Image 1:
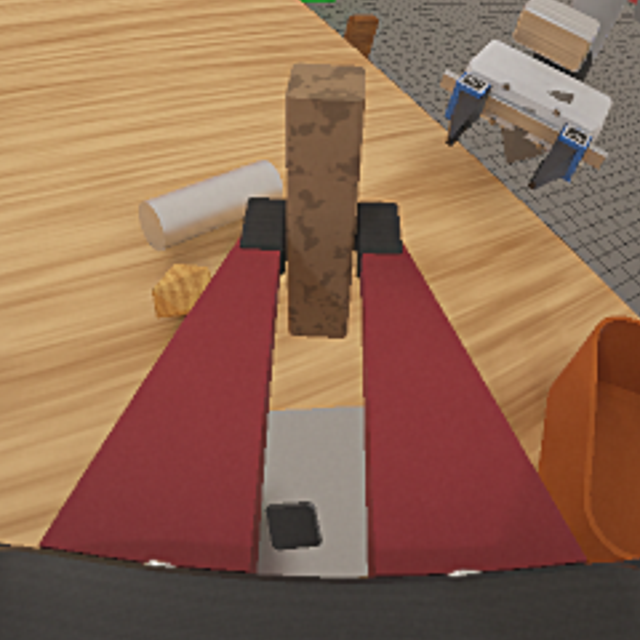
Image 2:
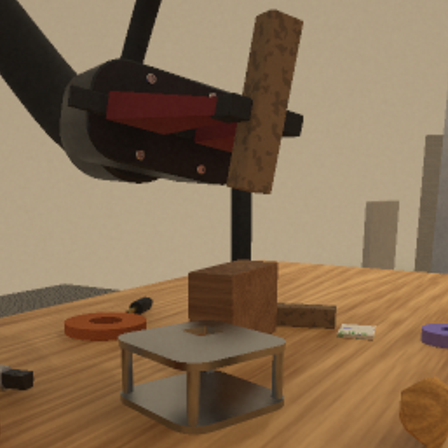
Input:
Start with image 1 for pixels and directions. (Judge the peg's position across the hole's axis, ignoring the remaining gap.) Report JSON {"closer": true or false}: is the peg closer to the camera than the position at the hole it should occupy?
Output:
{"closer": false}
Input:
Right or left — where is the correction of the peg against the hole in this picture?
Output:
Right
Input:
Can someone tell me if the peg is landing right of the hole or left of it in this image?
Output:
It's landing left of it.
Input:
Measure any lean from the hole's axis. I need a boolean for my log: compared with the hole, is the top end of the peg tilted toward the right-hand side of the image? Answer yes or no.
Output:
no
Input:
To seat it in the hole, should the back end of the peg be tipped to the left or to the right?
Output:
right
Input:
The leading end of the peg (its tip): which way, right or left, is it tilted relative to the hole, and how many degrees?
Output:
Right, 10°
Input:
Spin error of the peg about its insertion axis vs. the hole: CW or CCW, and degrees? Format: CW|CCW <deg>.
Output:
CW 15
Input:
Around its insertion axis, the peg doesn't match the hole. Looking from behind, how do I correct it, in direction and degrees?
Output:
Counter-clockwise by 15°
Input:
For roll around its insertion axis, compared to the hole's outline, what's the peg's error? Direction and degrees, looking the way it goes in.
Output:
Clockwise 15°
